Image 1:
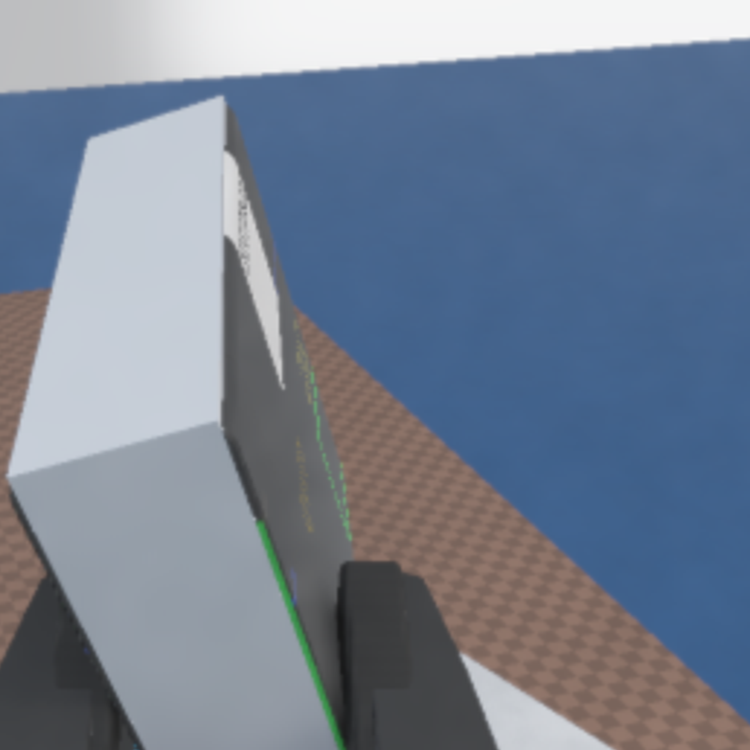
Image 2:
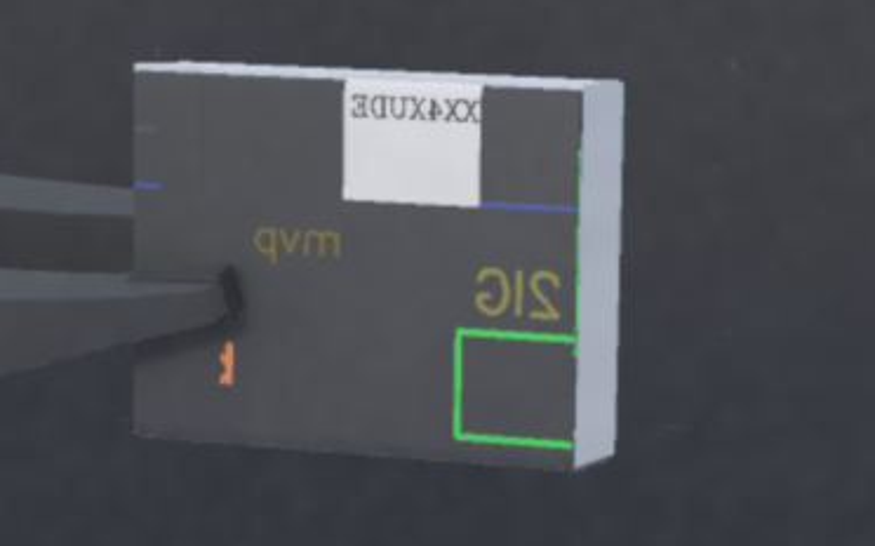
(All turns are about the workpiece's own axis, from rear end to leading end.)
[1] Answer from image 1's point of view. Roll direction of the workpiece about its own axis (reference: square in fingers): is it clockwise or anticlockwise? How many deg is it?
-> 17° anticlockwise
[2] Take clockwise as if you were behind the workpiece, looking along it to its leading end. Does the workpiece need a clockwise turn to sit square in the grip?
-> Yes
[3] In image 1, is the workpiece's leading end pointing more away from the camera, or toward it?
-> Away
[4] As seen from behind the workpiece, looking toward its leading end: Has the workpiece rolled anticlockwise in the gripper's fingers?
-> Yes
